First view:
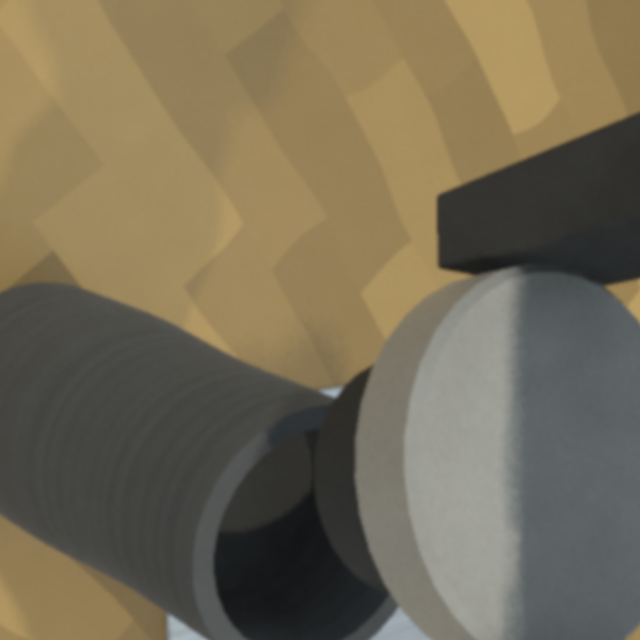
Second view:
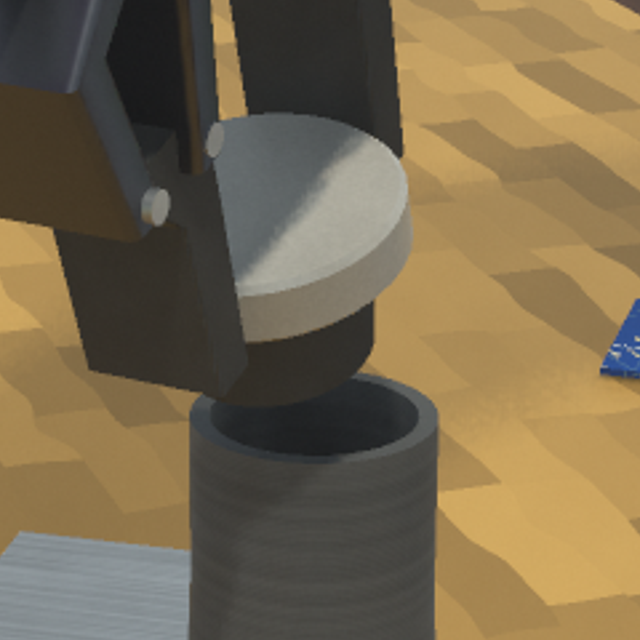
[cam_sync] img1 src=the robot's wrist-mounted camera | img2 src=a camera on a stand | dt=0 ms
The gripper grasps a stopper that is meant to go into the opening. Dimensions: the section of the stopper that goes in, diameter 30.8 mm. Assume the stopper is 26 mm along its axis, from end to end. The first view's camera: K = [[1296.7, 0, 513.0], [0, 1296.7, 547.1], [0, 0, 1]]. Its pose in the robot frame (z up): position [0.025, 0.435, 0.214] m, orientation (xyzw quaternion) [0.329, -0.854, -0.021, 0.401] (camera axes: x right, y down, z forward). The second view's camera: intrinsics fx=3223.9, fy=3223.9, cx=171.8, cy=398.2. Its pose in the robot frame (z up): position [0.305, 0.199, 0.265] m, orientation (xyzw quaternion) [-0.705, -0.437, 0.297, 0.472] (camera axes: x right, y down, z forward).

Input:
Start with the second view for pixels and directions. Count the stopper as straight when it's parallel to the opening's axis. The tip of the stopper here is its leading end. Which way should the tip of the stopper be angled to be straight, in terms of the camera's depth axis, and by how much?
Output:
Toward the camera, 16°
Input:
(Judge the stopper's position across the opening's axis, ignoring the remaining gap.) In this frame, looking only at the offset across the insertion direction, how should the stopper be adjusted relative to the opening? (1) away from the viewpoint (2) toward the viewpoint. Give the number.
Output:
1
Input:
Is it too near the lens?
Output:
Yes
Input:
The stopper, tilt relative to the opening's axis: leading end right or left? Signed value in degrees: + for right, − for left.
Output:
+7
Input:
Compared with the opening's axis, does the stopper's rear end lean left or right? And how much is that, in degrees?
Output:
7° left
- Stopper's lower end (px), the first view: x=412, y=478
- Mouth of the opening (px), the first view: x=319, y=542
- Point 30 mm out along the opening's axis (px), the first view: x=468, y=620
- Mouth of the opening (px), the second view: x=313, y=414
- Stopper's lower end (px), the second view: x=275, y=343
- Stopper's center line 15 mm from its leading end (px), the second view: x=261, y=259
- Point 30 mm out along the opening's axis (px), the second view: x=315, y=222
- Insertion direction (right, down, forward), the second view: [0.01, 0.93, 0.38]
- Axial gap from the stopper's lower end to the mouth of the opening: 16 mm
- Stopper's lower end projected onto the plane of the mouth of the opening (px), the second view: x=274, y=444
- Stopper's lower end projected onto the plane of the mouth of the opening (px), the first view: x=336, y=445
